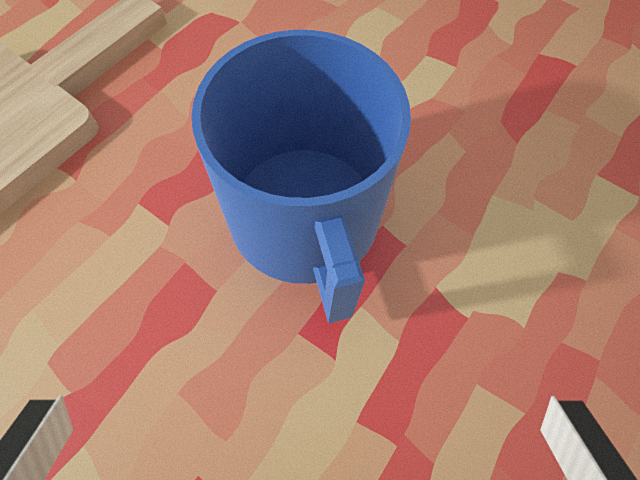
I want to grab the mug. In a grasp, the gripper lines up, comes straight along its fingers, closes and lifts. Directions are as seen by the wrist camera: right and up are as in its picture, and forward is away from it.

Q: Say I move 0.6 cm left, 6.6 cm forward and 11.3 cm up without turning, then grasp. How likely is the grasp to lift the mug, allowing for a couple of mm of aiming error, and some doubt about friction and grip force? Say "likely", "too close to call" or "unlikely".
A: unlikely

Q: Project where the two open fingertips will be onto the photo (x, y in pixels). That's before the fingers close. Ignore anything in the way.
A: (154, 19) and (435, 24)

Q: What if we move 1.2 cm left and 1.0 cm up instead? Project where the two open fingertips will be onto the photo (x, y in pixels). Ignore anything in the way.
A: (10, 362) and (489, 364)
